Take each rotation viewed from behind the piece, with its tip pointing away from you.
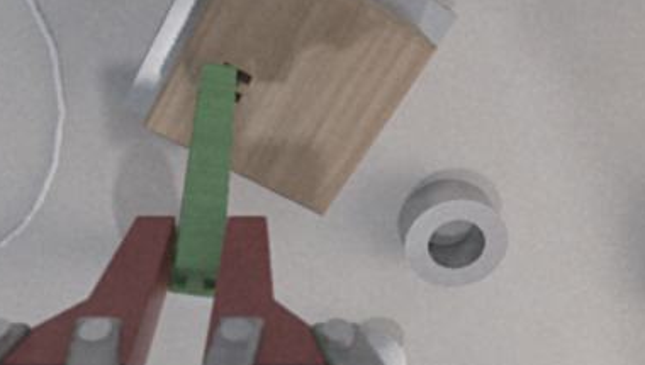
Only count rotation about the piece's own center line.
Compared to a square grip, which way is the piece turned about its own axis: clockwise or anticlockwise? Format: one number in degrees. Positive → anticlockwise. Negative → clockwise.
-16
